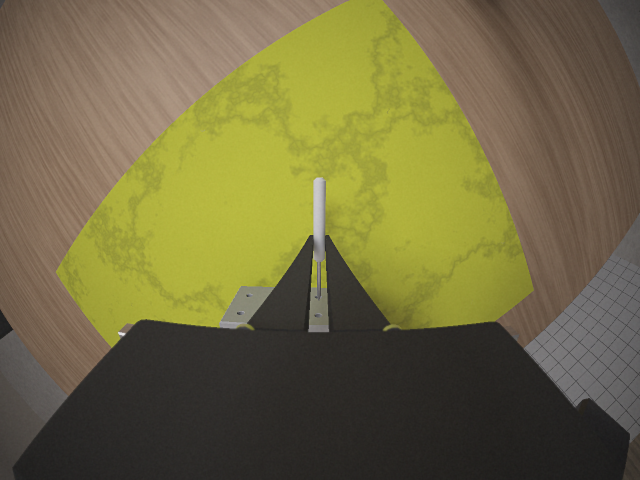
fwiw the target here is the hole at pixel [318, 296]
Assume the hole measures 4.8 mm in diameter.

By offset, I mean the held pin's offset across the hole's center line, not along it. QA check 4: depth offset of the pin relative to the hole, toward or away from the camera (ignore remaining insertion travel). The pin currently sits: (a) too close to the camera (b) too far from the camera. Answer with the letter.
a
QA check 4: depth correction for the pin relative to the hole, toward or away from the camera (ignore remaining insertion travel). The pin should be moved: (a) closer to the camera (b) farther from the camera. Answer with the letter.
b
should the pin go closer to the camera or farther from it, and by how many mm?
farther from the camera, 17.1 mm
